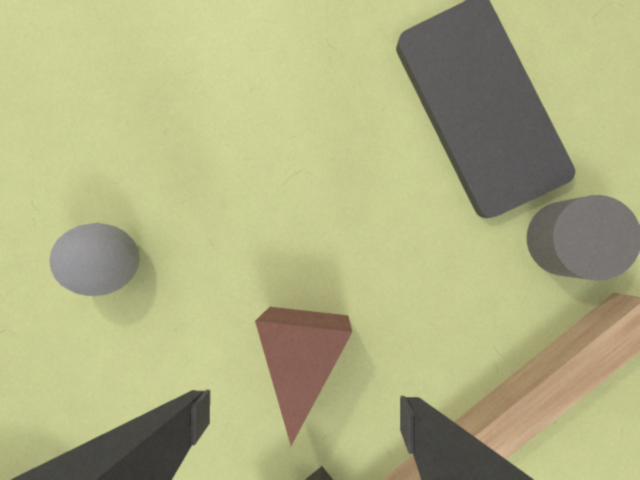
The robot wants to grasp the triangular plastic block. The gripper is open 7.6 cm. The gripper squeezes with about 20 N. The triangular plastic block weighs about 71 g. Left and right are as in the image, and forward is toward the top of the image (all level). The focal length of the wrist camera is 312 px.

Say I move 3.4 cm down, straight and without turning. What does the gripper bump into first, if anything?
Nothing

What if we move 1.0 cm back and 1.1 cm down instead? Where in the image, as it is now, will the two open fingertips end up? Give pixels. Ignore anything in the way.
[219, 416] and [394, 422]

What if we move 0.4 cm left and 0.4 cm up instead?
[196, 410] and [390, 417]

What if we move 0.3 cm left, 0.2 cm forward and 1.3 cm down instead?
[215, 387] and [385, 392]

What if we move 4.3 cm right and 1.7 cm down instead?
[317, 389] and [488, 394]

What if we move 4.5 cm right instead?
[320, 408] and [515, 414]

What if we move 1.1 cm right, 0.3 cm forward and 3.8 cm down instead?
[260, 364] and [406, 368]
